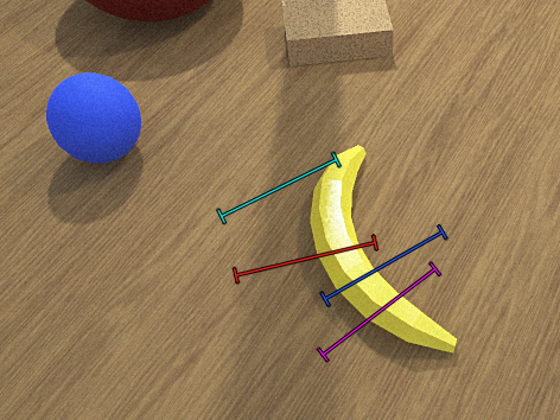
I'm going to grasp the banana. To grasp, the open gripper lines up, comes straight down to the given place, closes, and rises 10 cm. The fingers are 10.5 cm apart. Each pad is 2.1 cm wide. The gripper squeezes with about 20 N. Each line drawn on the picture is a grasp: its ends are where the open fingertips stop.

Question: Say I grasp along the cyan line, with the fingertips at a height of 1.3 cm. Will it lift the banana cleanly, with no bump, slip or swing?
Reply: No.
